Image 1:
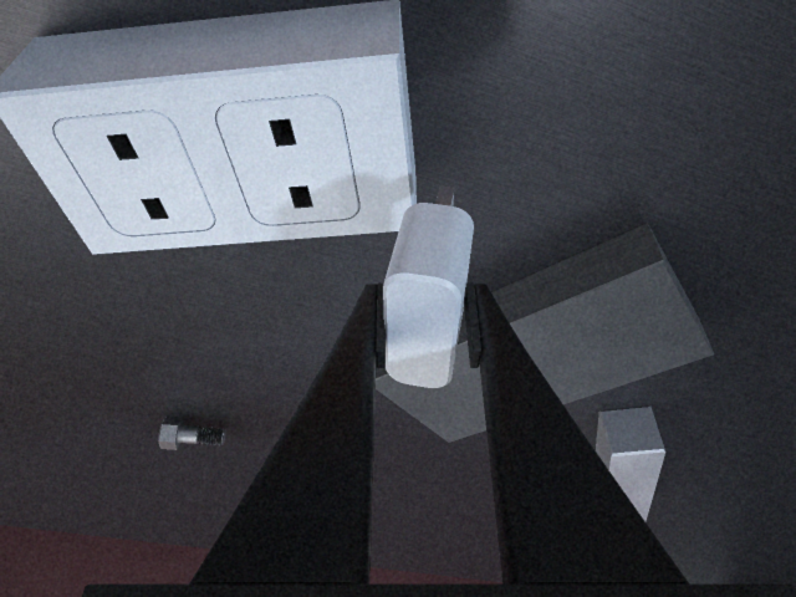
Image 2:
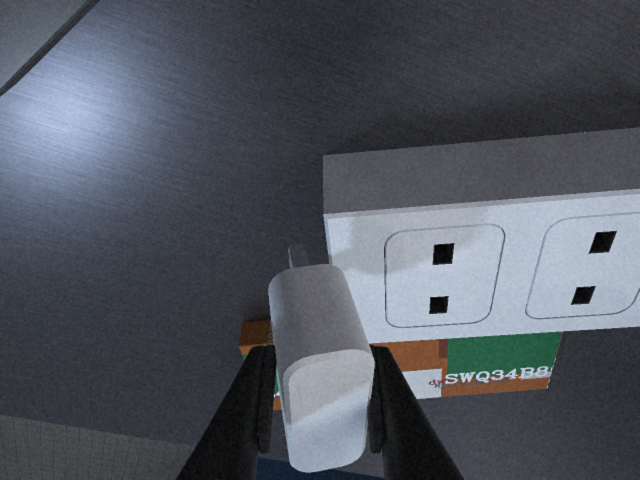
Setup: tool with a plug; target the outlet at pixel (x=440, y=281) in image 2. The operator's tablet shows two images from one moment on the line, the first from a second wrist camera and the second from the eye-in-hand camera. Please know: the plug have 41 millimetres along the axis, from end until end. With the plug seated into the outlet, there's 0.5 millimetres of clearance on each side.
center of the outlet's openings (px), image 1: (292, 166)
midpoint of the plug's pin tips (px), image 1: (444, 225)
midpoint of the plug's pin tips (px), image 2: (297, 284)
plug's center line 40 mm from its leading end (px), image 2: (328, 416)
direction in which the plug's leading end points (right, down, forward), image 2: [-0.20, -0.62, 0.76]
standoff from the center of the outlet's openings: 12.3 mm
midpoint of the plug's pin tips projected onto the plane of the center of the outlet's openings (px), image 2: (299, 253)
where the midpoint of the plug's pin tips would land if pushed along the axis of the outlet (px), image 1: (442, 197)
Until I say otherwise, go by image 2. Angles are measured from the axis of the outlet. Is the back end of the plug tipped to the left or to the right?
right
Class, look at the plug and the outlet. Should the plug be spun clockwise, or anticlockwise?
anticlockwise
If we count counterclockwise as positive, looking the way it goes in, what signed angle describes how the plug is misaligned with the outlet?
-6°
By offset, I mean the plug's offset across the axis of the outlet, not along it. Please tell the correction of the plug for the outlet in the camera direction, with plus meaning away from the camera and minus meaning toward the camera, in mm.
+17.6 mm
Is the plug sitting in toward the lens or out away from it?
in
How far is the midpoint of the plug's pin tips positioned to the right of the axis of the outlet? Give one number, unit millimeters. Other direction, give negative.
-40.8
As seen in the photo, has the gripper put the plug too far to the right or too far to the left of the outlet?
It has put it too far to the left.
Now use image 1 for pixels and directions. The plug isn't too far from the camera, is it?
Yes, it is.
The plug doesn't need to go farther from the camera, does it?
No, it doesn't.
